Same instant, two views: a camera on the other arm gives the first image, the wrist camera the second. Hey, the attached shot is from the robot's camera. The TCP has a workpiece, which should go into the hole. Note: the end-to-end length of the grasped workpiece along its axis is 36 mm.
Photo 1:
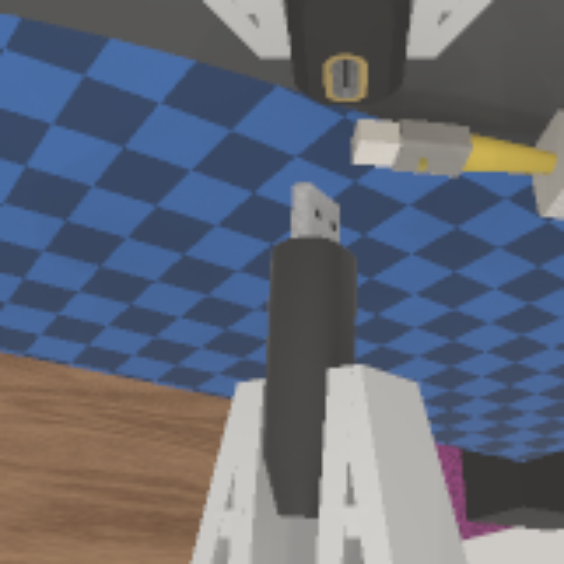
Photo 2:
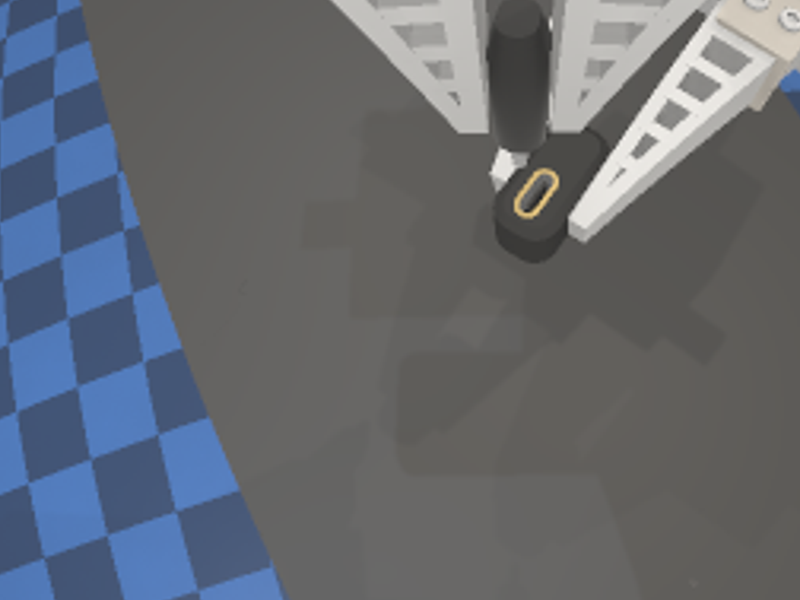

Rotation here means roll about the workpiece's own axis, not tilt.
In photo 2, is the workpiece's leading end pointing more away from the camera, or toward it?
Away
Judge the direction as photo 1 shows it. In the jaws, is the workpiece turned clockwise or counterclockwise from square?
Clockwise
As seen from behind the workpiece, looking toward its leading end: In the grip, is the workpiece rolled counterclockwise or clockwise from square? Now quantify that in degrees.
7 degrees clockwise
